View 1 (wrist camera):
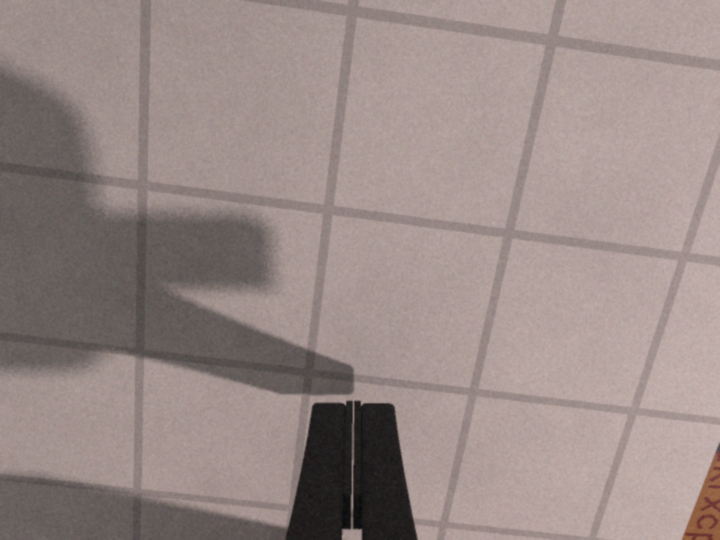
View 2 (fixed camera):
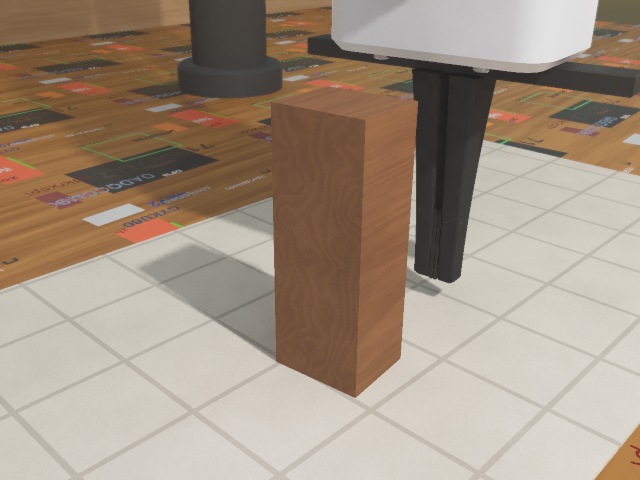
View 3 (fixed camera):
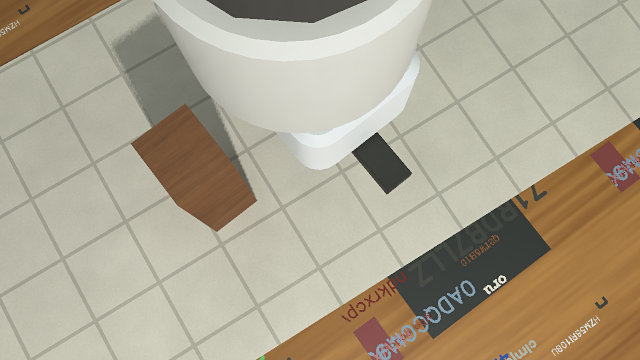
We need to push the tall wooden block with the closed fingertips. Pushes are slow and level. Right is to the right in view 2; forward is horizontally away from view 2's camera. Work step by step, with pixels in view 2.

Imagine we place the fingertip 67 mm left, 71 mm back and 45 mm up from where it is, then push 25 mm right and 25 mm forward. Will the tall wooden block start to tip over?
Center of mass: (341, 241)
Path: (226, 245) to (325, 209)
The push is 53 mm up, and the edge of the base is 13 mm past the center of mass.
Tipping takes table friction over about 0.2, and most tables have more.
Answer: Yes
